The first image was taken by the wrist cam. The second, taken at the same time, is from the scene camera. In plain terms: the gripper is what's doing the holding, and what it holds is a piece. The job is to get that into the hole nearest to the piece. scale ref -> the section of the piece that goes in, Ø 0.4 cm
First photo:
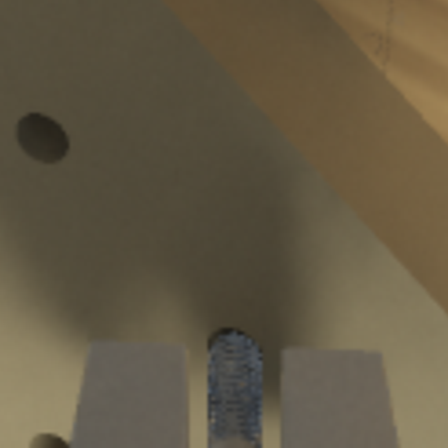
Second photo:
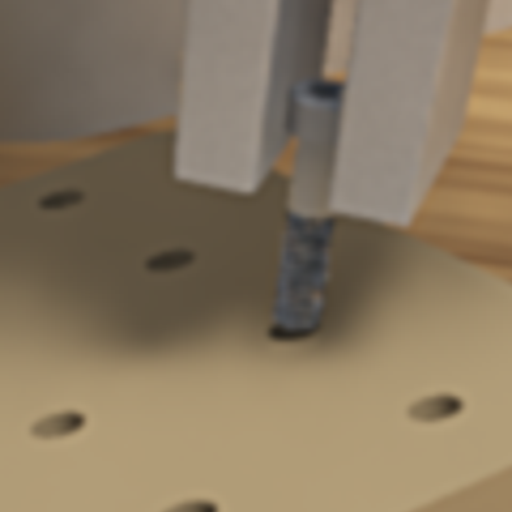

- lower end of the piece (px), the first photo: (235, 354)
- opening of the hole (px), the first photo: (234, 352)
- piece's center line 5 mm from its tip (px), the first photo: (234, 404)
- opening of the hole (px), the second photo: (293, 329)
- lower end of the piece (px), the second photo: (296, 319)
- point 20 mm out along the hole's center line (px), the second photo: (252, 105)
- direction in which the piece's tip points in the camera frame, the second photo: [-0.16, 0.92, 0.35]
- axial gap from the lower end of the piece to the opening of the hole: 0.7 mm
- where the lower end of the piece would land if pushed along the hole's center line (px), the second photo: (297, 326)
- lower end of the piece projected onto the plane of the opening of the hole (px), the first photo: (237, 348)
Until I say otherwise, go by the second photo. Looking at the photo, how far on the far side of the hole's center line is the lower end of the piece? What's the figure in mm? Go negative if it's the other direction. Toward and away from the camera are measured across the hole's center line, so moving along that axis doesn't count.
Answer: 0.4
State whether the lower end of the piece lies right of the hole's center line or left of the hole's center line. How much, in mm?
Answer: right, 0.3 mm
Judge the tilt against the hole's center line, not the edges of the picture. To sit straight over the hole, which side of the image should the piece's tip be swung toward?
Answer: Right
